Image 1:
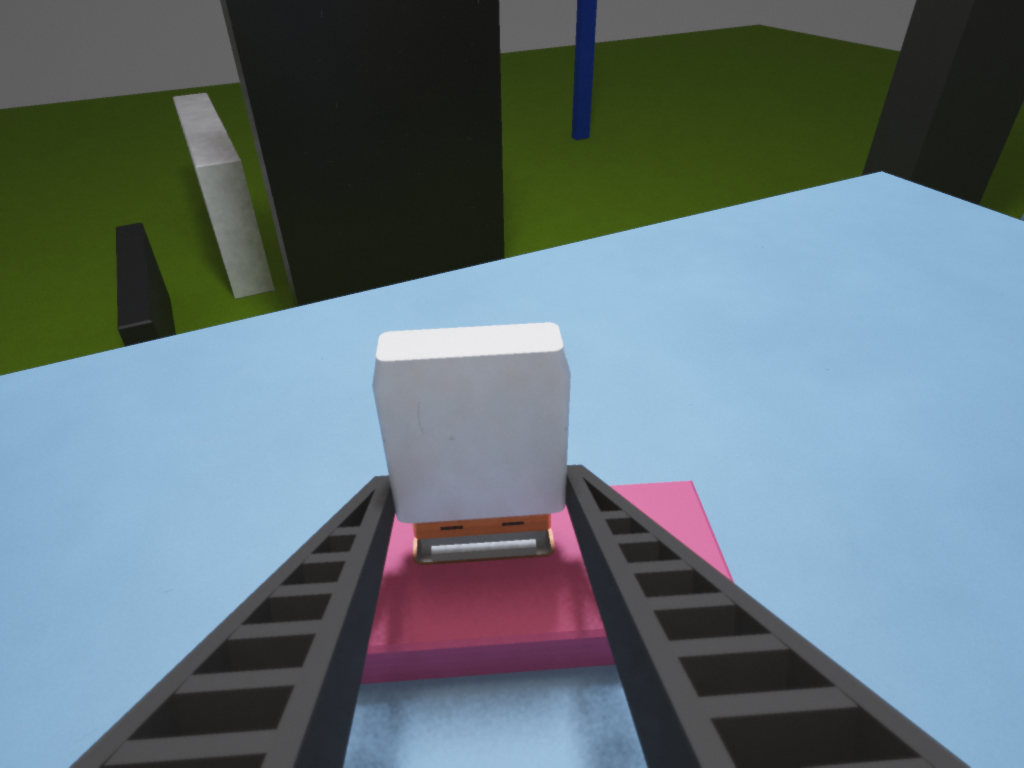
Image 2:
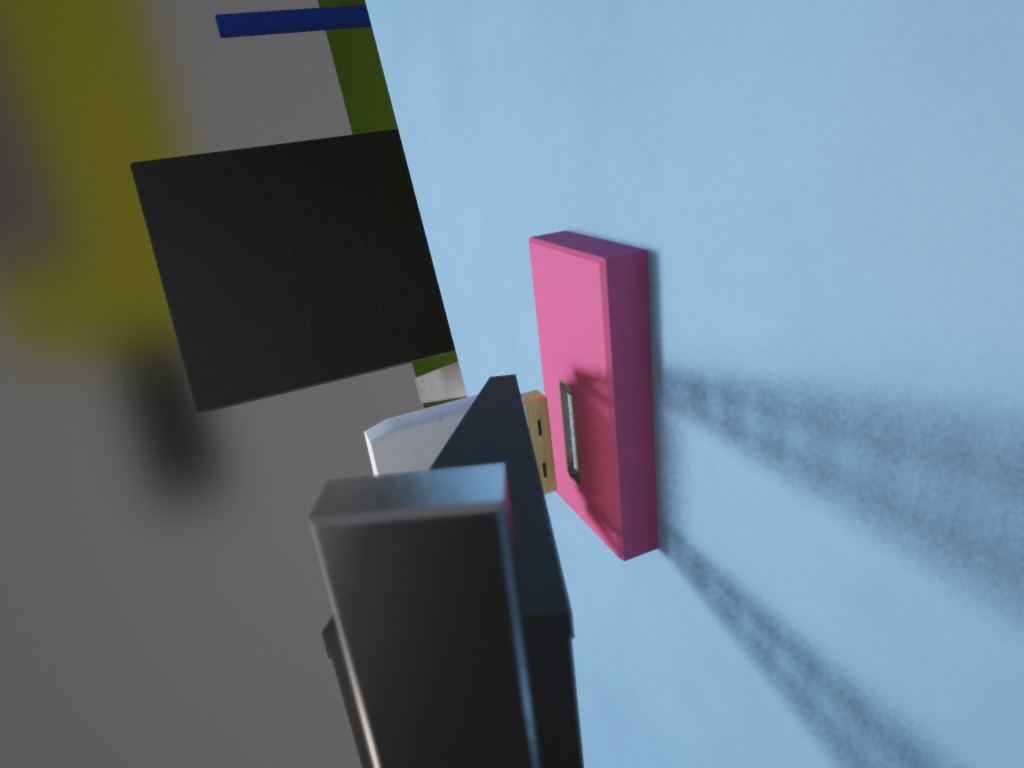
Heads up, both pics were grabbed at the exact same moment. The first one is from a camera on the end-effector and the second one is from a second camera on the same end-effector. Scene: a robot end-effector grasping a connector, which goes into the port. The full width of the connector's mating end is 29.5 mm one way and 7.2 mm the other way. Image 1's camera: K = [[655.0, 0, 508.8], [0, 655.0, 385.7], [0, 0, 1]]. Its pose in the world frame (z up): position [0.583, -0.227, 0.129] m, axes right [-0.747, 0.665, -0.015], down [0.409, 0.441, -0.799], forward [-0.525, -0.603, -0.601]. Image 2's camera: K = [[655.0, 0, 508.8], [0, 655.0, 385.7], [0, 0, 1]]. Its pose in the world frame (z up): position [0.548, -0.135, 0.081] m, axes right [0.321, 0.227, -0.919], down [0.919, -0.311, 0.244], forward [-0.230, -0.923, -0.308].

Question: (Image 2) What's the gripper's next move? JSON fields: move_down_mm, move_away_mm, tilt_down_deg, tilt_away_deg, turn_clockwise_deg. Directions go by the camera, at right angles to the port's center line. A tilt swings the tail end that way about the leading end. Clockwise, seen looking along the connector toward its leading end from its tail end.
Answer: {"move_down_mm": 0.0, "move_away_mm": 0.0, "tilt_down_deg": 0, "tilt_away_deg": 0, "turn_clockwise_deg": 0}
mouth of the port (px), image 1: (483, 544)
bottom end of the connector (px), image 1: (482, 522)
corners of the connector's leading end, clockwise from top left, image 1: (415, 514), (547, 505), (551, 530), (413, 540)
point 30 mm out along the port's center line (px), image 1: (477, 445)
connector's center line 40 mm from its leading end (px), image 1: (472, 374)
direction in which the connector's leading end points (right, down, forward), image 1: [0.02, 0.80, 0.60]
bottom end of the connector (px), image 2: (547, 440)
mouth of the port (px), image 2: (570, 433)
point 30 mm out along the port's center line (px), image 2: (469, 463)
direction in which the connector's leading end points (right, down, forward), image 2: [0.92, -0.25, 0.31]
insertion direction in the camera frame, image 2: [0.92, -0.24, 0.31]
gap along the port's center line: 7.2 mm
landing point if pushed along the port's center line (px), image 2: (570, 433)
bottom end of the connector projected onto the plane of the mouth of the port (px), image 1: (483, 544)
